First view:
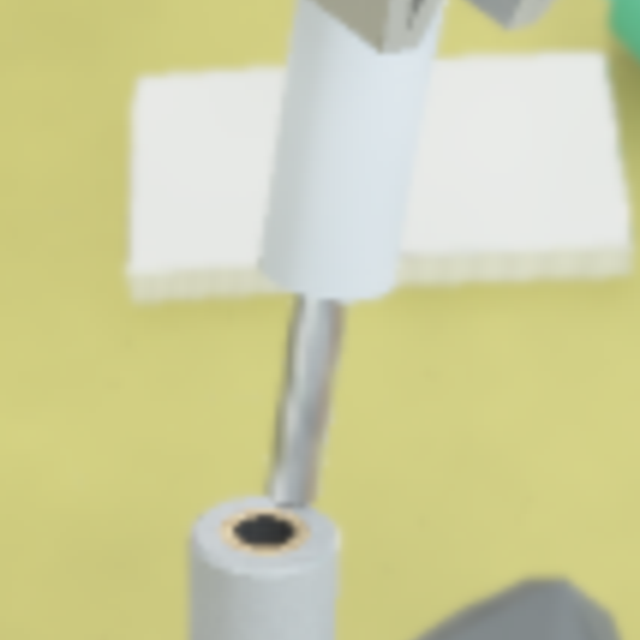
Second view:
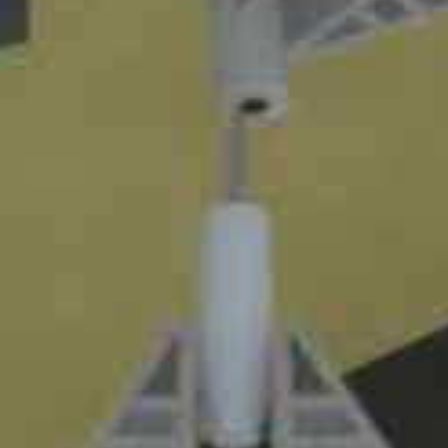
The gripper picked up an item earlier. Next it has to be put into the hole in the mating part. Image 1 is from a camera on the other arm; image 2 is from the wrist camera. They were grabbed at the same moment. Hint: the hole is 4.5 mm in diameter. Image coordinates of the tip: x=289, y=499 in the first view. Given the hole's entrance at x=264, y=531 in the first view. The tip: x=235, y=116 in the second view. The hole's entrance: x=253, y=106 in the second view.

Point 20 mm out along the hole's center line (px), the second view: x=265, y=229
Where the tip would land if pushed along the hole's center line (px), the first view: x=289, y=517
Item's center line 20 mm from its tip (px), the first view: x=330, y=244
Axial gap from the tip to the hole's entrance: 0.14 cm
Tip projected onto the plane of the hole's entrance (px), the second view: x=234, y=107
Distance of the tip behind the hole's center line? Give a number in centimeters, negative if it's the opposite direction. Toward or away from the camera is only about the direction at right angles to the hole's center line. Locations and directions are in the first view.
0.21
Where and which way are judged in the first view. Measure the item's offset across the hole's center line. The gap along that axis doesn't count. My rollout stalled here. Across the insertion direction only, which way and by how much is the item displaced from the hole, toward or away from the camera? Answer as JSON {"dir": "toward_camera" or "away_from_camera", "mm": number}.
{"dir": "away_from_camera", "mm": 2.1}
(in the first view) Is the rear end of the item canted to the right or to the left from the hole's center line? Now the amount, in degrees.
6° right
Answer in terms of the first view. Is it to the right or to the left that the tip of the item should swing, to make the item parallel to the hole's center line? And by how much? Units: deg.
6° right
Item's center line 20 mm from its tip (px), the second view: x=234, y=235
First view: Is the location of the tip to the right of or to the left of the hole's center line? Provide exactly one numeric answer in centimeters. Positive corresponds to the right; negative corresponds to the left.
0.17
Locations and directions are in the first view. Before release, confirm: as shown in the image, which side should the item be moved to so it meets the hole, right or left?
Left
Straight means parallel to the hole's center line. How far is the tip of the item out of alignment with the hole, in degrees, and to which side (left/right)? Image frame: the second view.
4 degrees, right
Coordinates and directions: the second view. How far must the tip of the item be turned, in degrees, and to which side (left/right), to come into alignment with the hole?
4 degrees, left
